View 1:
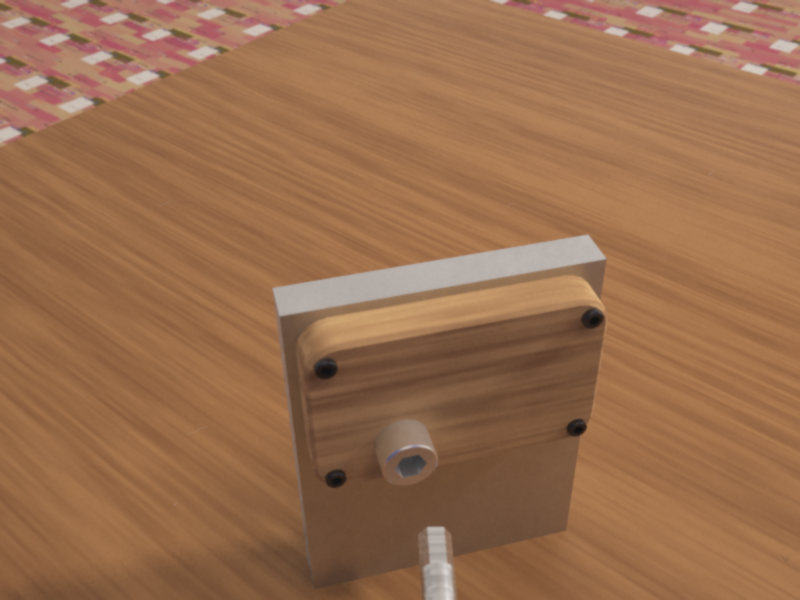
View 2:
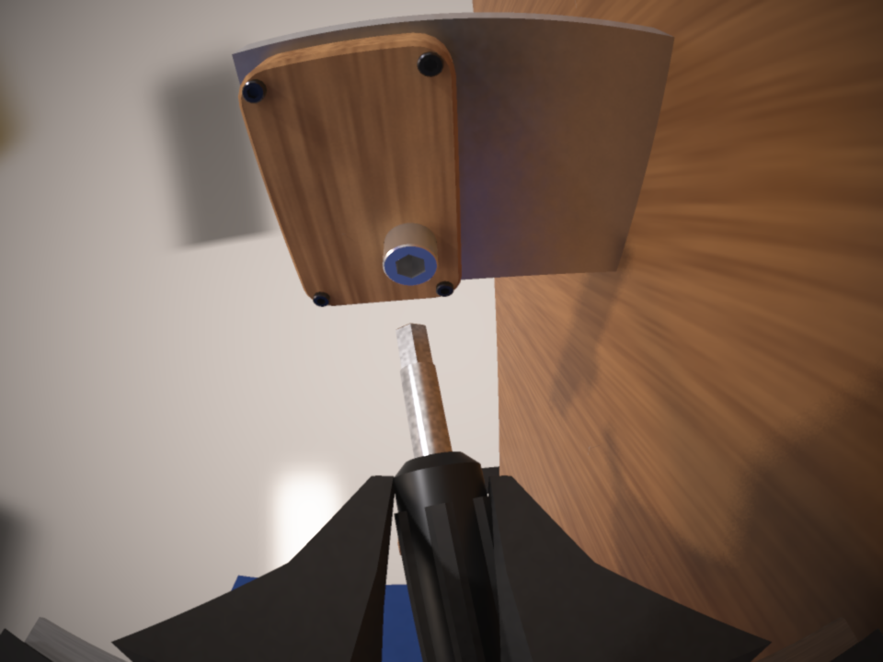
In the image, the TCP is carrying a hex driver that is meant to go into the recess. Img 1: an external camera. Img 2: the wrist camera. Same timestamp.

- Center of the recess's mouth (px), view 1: [410, 466]
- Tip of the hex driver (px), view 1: [434, 533]
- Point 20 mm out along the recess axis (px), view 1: [432, 527]
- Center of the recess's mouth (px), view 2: [410, 266]
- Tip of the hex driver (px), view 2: [410, 330]
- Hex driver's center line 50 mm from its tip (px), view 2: [452, 553]
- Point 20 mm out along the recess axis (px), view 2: [410, 323]
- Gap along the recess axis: 22 mm
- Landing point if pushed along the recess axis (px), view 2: [410, 266]
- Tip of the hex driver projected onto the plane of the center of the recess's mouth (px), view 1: [410, 466]
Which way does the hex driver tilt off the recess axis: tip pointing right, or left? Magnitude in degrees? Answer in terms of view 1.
Right, 13°
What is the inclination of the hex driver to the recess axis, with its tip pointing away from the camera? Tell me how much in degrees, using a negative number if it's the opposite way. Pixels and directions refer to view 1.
-4
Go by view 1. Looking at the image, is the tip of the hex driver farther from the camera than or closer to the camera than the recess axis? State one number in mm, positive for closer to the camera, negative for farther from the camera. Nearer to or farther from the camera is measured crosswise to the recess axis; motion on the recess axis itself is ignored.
0
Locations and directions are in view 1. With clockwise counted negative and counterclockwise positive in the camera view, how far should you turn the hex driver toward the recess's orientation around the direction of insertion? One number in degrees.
+3°
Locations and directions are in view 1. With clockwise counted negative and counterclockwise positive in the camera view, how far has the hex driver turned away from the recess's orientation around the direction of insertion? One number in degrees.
-3°
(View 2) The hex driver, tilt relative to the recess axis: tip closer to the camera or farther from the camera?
Closer
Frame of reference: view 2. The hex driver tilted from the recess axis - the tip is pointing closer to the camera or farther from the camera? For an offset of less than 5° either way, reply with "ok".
Closer
